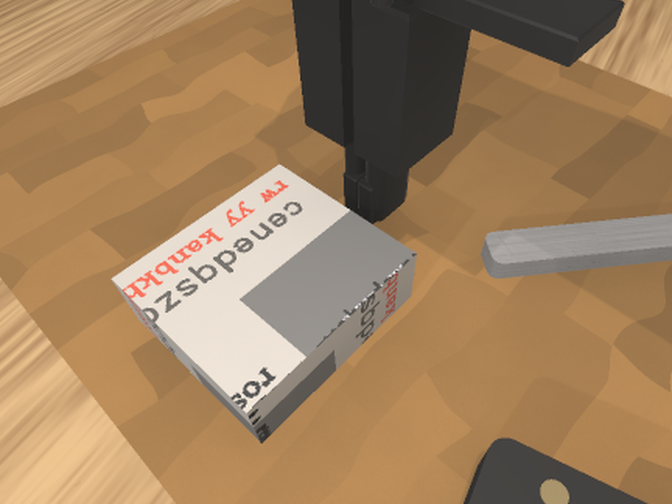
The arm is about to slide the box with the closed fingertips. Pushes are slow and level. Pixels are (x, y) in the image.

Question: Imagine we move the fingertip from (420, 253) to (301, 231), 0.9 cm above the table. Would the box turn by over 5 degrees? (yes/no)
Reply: yes

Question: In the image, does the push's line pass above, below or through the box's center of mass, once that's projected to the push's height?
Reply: Above it

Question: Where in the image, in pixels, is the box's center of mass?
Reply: (271, 288)

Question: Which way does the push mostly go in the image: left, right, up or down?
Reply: left
